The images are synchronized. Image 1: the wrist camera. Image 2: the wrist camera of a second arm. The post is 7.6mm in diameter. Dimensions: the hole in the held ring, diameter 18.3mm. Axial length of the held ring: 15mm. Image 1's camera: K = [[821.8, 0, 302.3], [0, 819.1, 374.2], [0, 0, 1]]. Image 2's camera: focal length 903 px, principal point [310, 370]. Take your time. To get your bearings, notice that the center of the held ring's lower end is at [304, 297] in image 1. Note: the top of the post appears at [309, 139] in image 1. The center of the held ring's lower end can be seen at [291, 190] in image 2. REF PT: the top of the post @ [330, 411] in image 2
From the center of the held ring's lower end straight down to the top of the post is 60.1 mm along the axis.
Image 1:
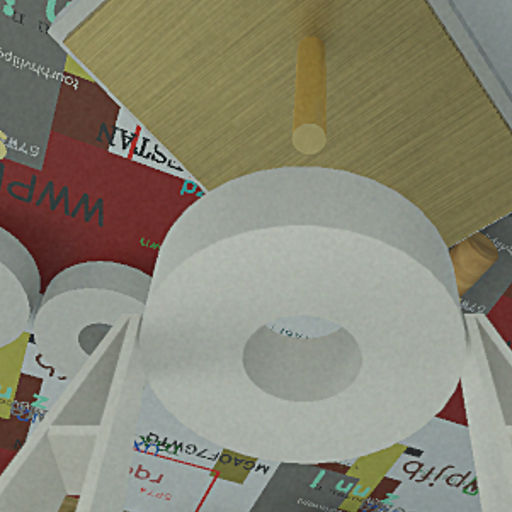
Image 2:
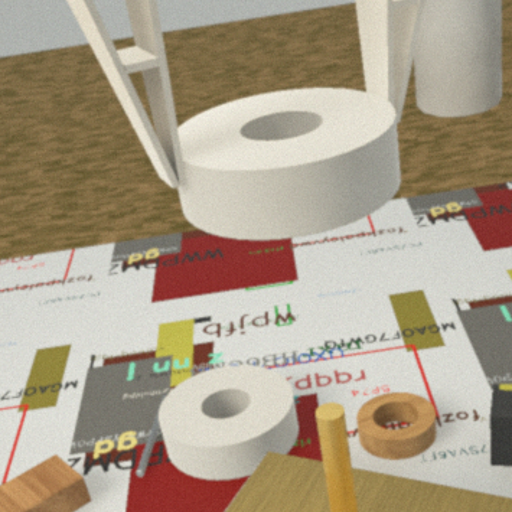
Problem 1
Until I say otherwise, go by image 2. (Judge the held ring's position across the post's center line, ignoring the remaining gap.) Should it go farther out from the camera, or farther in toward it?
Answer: Farther in toward the camera, 4 mm.
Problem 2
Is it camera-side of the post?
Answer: No.
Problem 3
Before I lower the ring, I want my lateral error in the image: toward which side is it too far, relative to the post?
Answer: The left.
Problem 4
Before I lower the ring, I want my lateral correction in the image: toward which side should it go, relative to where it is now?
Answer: The right.
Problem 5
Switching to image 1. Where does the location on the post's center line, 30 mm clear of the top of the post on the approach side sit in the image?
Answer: [307, 215]
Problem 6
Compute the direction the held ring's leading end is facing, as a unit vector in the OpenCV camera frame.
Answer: [0.02, -0.70, 0.71]
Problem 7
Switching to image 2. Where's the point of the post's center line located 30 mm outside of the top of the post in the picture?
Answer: [315, 312]
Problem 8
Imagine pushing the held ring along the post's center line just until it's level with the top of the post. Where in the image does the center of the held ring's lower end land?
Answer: [322, 404]
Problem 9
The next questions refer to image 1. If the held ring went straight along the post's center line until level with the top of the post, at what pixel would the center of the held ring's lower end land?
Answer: [309, 122]
